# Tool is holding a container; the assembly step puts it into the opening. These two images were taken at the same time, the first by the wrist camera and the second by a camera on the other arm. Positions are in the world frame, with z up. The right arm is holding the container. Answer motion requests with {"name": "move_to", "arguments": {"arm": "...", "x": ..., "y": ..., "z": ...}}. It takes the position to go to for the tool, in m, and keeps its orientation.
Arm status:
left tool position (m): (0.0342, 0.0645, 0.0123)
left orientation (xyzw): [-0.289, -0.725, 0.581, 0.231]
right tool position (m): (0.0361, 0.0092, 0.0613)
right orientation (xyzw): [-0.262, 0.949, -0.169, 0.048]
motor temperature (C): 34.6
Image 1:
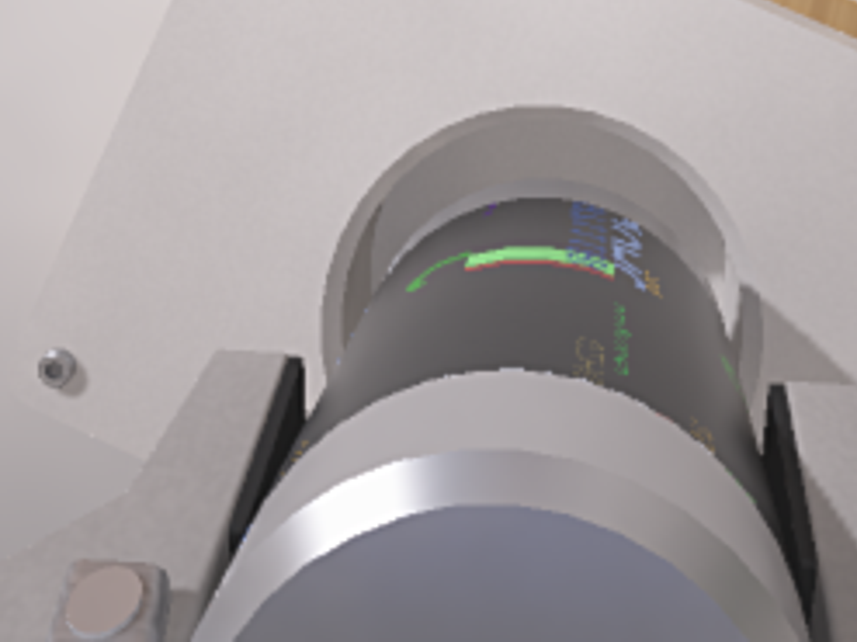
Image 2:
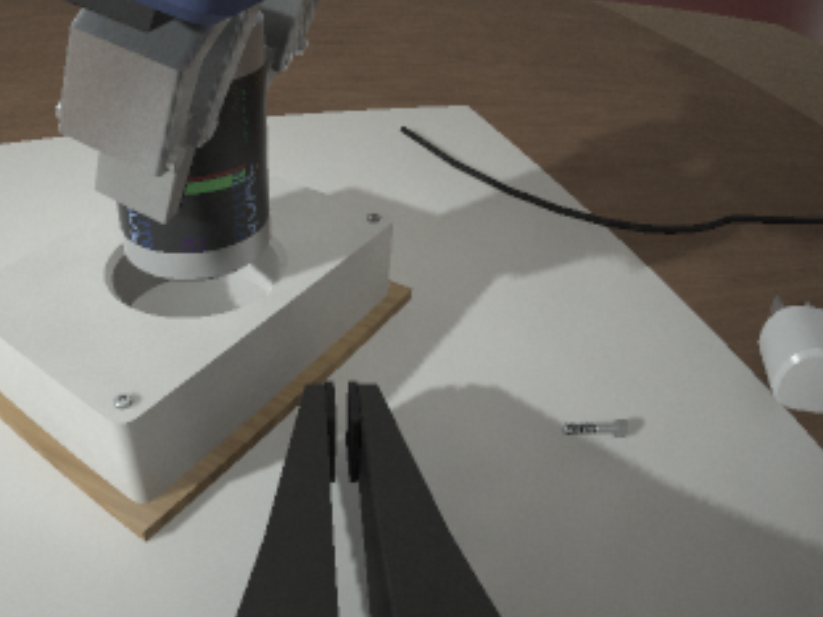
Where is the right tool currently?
(0.0361, 0.0092, 0.0613)
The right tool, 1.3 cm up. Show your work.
Now at (0.0361, 0.0092, 0.0613)
Move by (0.0000, 0.0000, 0.0130)
x: 0.0361 + 0.0000 = 0.0361
y: 0.0092 + 0.0000 = 0.0092
z: 0.0613 + 0.0130 = 0.0743
Answer: {"name": "move_to", "arguments": {"arm": "right", "x": 0.0361, "y": 0.0092, "z": 0.0743}}
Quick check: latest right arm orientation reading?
[-0.262, 0.949, -0.169, 0.048]
